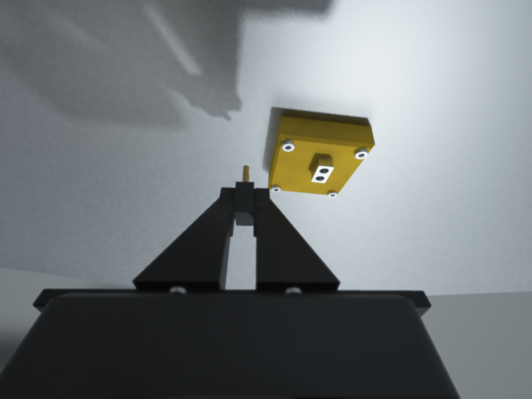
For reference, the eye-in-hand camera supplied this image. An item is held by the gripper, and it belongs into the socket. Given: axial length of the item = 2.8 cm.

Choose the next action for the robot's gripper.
Tilt the item's rear end 3 deg left, pivoting on its tip. Roll it 3 deg clockwise, as seen from its rear end. Shift the item 42.2 mm right and 13.4 mm to the far side. Then slide it straight in.
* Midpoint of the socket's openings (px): x=321, y=174
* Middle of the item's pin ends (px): x=246, y=171
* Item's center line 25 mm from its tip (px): x=244, y=213
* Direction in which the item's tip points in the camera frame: [0.00, -0.88, 0.47]
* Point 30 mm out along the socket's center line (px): x=325, y=222
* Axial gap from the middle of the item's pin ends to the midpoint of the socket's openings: 7.0 mm
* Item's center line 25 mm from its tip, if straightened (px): x=241, y=213
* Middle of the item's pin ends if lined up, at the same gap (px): x=322, y=185
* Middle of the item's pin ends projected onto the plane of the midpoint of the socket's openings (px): x=247, y=160
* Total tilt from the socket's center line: 3 deg
